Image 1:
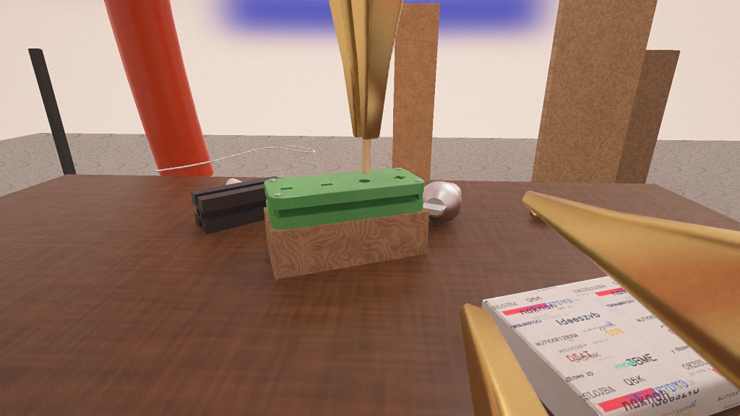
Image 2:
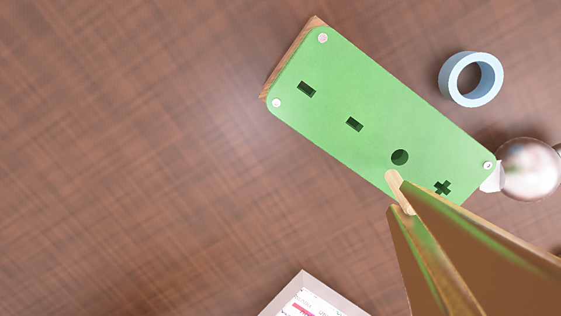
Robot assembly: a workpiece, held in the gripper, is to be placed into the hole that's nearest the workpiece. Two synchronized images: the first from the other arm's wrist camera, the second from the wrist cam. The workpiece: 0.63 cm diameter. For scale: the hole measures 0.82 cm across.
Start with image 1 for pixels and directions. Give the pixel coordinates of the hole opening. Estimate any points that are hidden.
(364, 180)
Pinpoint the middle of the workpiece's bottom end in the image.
(365, 173)
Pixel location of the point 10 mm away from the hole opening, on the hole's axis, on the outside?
(364, 167)
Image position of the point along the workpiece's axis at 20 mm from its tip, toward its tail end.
(366, 144)
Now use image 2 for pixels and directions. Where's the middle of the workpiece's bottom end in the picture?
(390, 174)
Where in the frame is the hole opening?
(399, 157)
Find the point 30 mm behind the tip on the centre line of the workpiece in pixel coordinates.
(411, 207)
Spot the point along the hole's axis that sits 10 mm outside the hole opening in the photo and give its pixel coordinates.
(406, 165)
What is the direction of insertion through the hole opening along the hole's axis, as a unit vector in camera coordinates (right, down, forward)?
[0.01, -0.33, 0.94]
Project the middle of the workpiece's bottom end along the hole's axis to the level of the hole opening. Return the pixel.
(386, 168)
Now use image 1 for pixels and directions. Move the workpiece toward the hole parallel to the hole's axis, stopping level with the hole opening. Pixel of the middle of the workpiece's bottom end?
(365, 184)
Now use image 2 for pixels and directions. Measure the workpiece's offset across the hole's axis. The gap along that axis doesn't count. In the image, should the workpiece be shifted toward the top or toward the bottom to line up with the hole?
Toward the top
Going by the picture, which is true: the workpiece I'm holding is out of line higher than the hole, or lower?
lower
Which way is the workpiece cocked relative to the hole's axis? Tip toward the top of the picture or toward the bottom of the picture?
Up
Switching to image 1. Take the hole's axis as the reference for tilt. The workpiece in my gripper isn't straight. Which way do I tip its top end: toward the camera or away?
Away from the camera.
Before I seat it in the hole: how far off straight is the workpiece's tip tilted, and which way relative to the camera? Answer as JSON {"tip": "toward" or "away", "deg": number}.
{"tip": "away", "deg": 2}
